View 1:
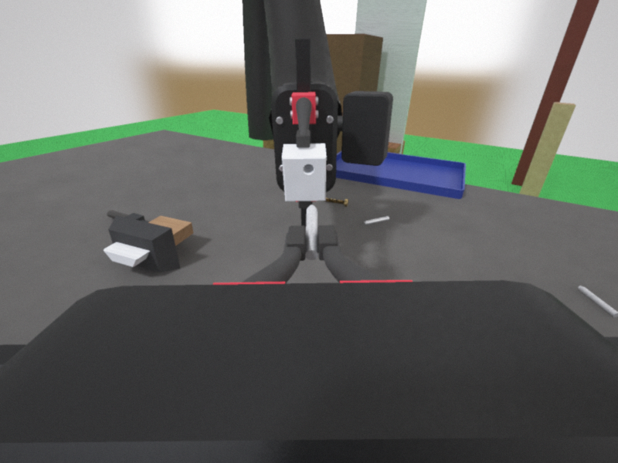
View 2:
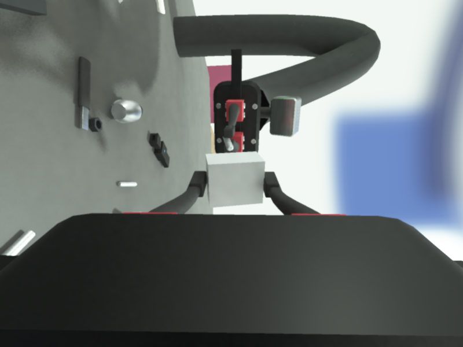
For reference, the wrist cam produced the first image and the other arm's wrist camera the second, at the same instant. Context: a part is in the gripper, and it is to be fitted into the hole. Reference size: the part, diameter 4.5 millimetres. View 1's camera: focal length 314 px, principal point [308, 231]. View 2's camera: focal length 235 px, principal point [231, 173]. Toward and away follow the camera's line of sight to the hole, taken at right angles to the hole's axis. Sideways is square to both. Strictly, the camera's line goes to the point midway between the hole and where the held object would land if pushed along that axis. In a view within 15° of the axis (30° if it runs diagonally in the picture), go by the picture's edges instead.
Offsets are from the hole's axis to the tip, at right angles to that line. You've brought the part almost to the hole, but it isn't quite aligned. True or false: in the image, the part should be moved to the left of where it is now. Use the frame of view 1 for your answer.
True

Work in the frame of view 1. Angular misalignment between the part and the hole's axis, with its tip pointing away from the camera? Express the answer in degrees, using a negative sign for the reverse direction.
4

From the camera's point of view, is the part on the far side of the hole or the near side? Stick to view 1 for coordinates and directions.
The far side

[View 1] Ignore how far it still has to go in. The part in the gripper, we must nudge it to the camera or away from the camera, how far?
To the camera, 1.5 mm.

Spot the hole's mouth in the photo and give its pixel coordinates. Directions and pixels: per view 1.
[308, 169]

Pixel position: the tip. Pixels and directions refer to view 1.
[311, 207]

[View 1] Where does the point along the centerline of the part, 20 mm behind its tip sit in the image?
[311, 234]

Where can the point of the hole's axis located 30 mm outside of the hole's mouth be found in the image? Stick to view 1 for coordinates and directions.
[308, 202]

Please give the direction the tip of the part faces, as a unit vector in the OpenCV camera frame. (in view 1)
[0.01, -0.58, 0.81]

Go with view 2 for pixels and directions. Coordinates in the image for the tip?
[230, 148]

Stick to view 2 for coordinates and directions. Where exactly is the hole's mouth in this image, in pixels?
[243, 167]

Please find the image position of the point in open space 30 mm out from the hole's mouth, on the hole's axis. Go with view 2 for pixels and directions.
[233, 151]

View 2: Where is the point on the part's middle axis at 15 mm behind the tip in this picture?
[228, 142]

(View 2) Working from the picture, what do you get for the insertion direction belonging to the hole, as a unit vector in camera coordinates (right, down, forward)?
[0.17, 0.38, -0.91]

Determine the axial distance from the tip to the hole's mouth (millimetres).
31.7

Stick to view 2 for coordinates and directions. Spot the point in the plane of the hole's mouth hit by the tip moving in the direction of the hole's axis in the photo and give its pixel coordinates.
[240, 165]

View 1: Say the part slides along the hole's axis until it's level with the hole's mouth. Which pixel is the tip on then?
[311, 172]
